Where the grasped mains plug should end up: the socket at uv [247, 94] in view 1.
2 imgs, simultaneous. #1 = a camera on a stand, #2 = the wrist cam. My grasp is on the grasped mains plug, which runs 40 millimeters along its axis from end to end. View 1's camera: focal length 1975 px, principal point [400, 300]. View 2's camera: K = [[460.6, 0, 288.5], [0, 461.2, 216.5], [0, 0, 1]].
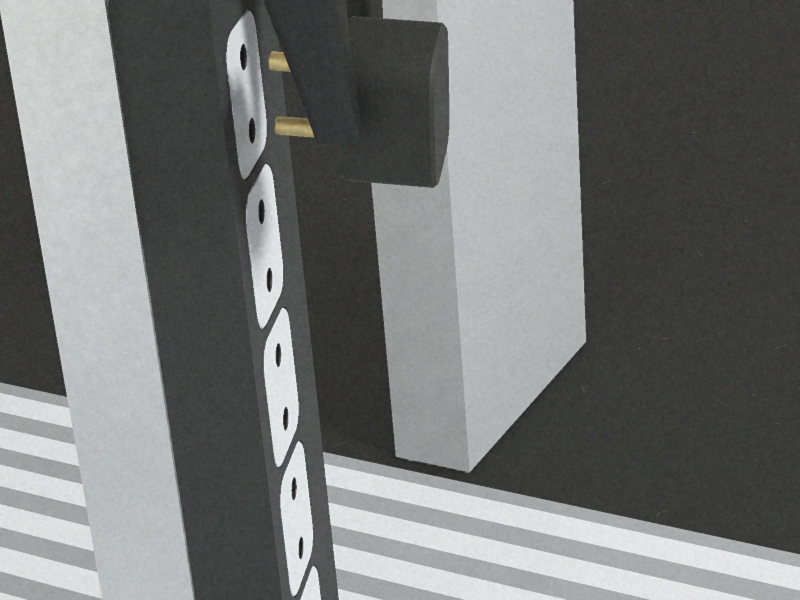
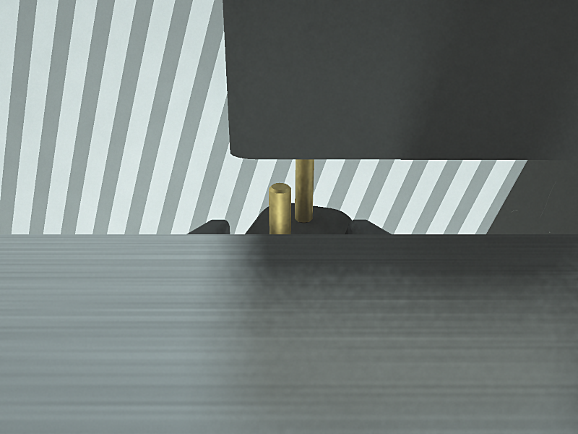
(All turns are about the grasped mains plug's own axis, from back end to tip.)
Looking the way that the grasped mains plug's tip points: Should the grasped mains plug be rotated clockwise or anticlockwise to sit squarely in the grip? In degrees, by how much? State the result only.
Clockwise, 16.5°
